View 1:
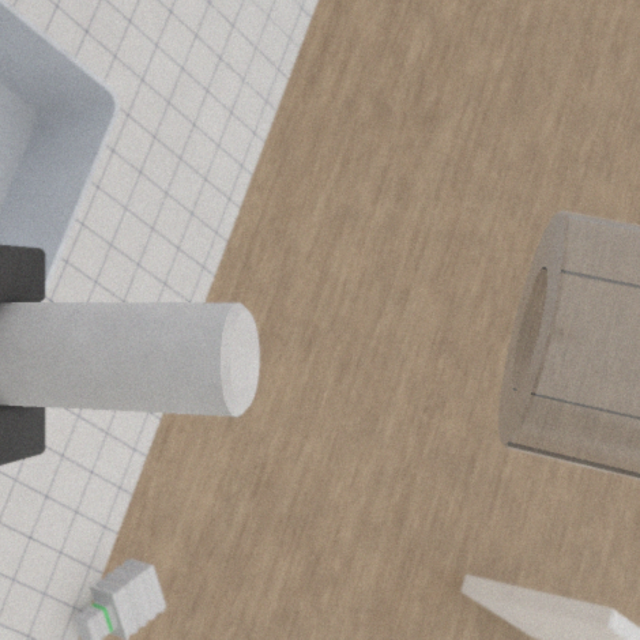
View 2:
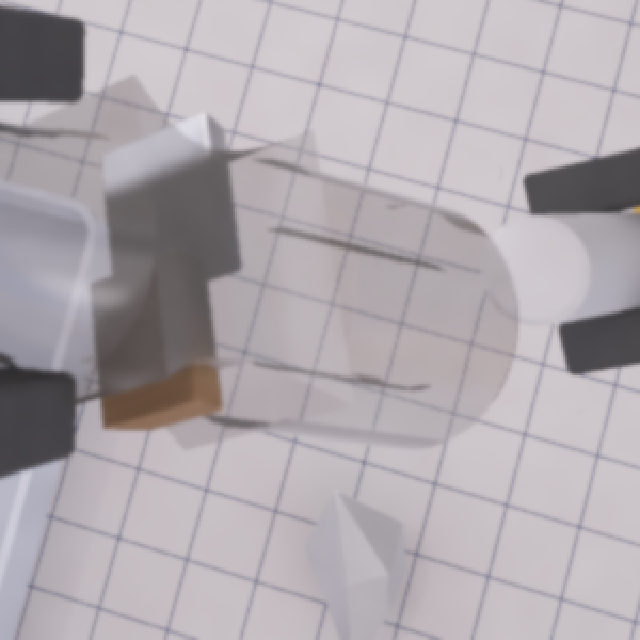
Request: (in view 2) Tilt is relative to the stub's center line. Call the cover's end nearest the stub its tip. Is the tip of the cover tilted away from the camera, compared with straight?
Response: No
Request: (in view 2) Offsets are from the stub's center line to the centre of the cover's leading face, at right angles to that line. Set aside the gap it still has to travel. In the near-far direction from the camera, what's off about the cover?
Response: It's too far from the camera.
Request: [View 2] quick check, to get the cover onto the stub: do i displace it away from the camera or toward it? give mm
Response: toward the camera, 3.8 mm
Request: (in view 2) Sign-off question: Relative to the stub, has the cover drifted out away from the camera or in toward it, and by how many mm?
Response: Out away from the camera, 3.8 mm
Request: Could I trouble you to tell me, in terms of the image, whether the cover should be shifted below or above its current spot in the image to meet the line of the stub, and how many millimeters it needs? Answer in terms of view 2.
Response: Above, 3.7 mm
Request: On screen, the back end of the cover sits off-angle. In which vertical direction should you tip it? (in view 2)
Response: Down
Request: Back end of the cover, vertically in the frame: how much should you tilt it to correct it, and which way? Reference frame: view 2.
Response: 12°, down
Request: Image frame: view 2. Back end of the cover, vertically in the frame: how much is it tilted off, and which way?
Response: 12°, up
